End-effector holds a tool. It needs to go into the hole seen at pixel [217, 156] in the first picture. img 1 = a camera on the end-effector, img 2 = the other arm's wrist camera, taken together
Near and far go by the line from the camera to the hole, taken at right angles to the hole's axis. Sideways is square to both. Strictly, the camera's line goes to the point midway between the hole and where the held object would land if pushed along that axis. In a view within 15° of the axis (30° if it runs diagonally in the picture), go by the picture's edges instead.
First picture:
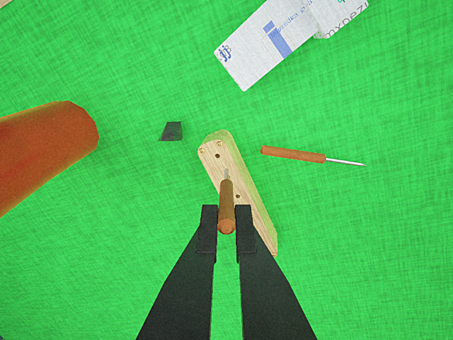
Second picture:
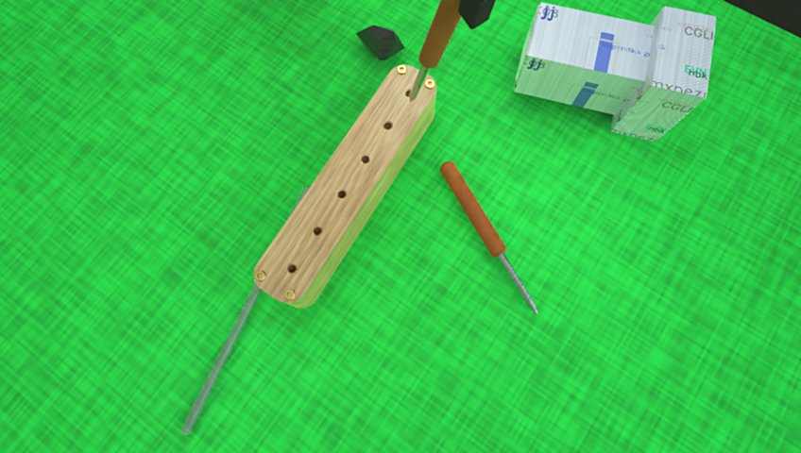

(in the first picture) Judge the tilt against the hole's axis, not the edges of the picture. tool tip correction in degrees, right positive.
5
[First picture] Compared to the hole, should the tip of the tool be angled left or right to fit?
Right.
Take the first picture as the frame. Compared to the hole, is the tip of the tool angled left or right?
Left.
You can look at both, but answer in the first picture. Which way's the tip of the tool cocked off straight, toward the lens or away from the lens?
Away
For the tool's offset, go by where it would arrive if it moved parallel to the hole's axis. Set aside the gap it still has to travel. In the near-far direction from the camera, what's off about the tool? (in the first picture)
It's too far from the camera.
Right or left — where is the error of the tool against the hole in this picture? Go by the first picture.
Right
